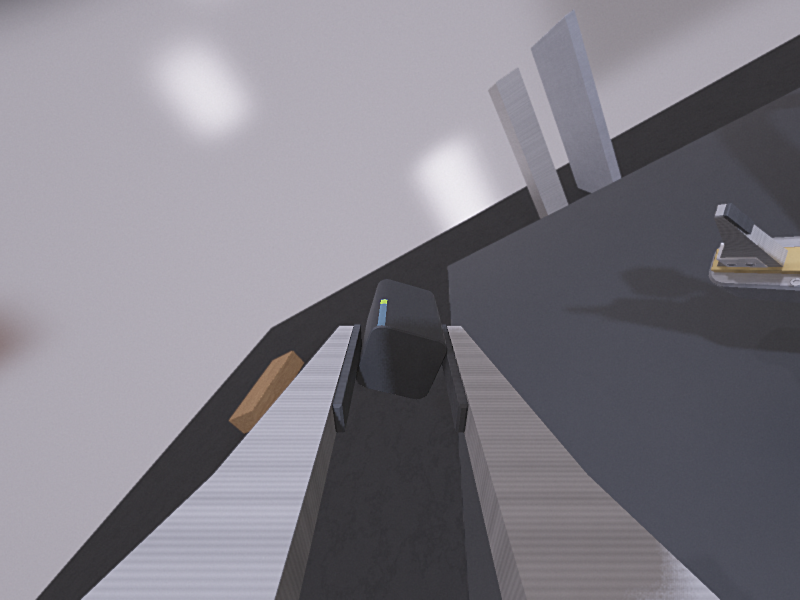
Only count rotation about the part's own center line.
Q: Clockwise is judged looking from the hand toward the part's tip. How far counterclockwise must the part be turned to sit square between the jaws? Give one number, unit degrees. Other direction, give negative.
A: 17
